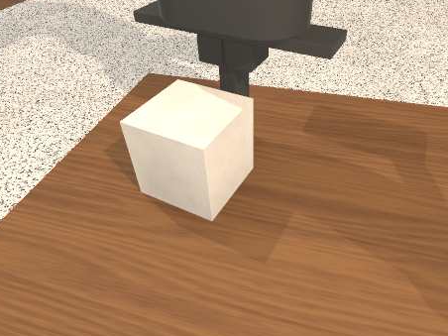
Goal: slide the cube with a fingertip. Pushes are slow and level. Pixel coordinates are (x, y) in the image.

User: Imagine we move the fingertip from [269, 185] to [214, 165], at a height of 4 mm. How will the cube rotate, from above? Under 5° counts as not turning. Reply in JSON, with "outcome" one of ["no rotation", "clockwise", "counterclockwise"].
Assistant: {"outcome": "counterclockwise"}
